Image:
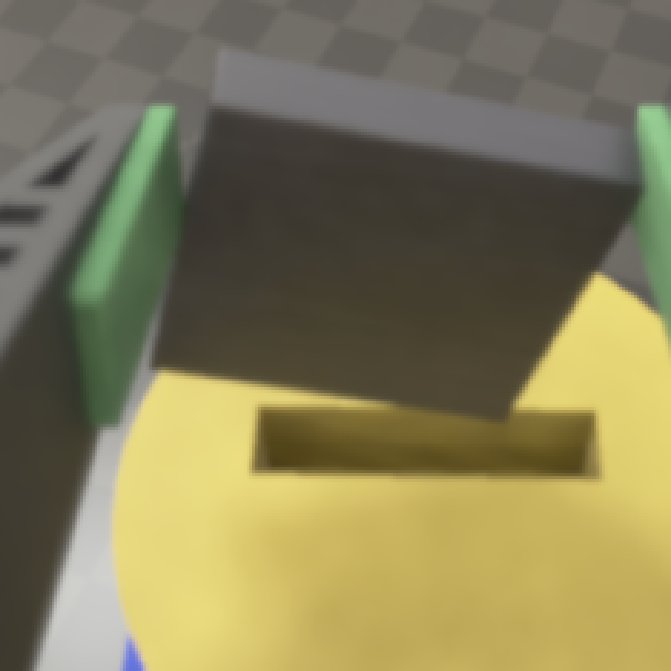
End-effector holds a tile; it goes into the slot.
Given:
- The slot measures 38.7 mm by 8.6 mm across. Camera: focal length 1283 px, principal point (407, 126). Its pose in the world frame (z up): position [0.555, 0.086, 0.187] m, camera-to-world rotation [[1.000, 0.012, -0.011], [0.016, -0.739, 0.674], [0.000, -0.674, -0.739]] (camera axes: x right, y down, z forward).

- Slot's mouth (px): (426, 441)
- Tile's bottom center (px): (332, 370)
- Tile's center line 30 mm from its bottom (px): (412, 178)
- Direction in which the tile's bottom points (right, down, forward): [-0.27, 0.68, 0.68]
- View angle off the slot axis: 29°
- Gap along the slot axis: 15.8 mm
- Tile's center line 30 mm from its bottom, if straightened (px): (316, 182)
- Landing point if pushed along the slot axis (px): (338, 446)
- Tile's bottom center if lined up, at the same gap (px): (428, 365)
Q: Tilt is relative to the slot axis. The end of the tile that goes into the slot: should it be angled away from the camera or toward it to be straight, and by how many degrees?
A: Away from the camera, 2°
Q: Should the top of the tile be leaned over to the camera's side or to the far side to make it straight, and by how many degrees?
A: To the camera's side, 2 degrees.
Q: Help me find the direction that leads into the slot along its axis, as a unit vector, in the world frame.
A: [0.00, 0.00, -1.00]
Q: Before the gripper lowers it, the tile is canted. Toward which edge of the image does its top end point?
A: Right
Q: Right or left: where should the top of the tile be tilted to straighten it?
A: left
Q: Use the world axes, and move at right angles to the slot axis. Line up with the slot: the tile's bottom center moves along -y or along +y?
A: +y
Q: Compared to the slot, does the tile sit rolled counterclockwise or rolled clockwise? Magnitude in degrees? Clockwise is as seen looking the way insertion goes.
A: Counterclockwise, 1°
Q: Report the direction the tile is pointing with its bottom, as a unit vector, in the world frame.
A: [-0.27, -0.05, -0.96]
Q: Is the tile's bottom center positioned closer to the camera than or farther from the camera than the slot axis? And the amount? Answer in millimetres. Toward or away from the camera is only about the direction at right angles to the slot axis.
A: Closer, 0.2 mm
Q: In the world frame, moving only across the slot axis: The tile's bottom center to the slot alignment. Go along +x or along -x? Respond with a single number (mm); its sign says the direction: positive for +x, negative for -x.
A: 9.8
